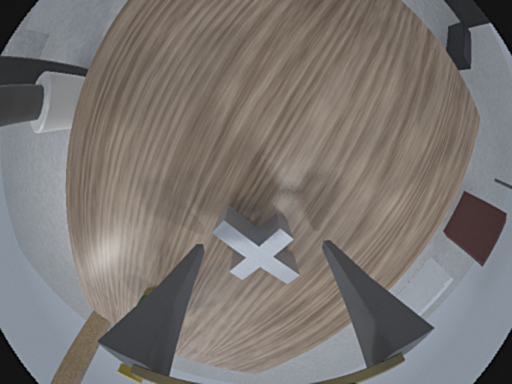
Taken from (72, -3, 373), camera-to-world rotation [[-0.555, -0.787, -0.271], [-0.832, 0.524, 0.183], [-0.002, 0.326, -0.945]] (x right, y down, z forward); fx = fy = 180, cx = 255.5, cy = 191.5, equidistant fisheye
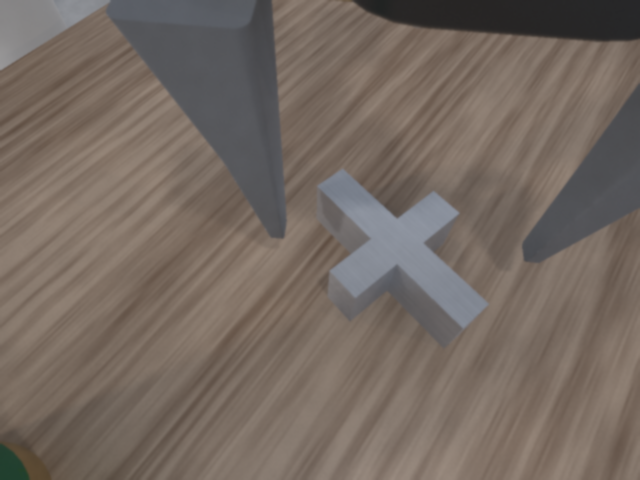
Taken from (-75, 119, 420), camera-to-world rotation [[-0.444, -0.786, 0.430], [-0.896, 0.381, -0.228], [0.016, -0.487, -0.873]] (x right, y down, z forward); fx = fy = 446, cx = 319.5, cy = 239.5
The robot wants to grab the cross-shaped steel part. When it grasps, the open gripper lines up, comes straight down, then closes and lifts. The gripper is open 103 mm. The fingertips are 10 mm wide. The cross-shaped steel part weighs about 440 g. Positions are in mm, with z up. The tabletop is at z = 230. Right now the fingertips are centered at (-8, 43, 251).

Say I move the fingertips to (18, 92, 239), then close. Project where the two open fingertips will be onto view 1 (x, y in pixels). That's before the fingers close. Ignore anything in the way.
(157, 240) and (259, 243)

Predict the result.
A finger hits the cross-shaped steel part on the way in.

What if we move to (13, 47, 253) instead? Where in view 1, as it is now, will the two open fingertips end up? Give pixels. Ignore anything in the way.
(184, 233) and (309, 231)

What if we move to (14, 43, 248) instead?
(188, 227) and (311, 224)
